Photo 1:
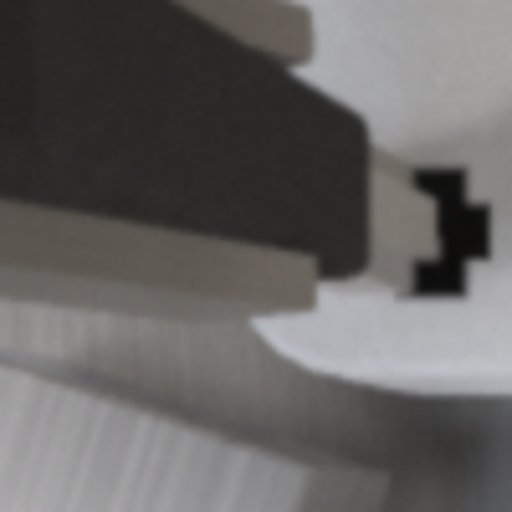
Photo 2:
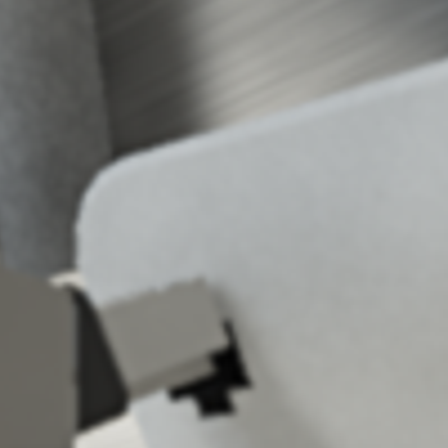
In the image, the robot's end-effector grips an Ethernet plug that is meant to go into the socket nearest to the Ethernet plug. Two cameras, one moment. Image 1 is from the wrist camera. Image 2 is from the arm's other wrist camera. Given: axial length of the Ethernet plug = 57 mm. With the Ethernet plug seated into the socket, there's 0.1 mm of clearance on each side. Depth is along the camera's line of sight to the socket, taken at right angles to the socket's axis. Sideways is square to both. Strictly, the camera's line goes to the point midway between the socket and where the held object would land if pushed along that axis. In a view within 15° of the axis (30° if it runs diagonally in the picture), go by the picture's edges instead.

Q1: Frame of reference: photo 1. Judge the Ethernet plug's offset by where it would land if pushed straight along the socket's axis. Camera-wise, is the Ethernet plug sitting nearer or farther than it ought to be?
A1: farther
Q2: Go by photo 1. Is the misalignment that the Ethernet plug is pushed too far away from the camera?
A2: Yes
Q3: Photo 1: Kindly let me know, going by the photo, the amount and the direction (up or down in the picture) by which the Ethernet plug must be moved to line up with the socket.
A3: Up, 2.0 mm
